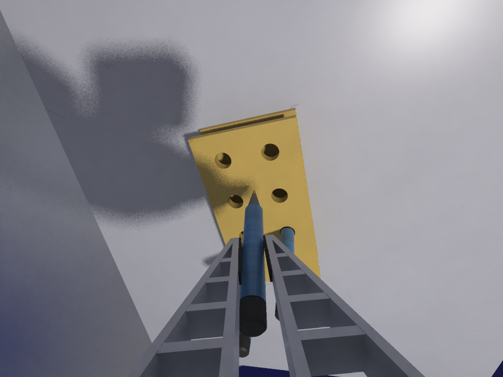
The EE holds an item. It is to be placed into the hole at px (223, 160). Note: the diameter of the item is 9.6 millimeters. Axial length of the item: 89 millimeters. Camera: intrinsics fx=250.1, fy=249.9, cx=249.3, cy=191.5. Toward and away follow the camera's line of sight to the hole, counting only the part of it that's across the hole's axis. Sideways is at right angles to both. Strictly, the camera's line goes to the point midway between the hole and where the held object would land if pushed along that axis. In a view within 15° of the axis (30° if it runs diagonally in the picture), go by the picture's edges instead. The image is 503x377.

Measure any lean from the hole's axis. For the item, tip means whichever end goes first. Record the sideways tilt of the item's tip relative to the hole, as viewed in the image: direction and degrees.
Left, 7°

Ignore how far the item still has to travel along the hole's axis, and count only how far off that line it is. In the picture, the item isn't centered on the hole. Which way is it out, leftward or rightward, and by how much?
Rightward, 26 mm

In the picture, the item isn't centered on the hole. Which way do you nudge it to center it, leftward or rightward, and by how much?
Leftward, 26 mm

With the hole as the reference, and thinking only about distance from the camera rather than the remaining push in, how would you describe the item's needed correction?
Closer to the camera
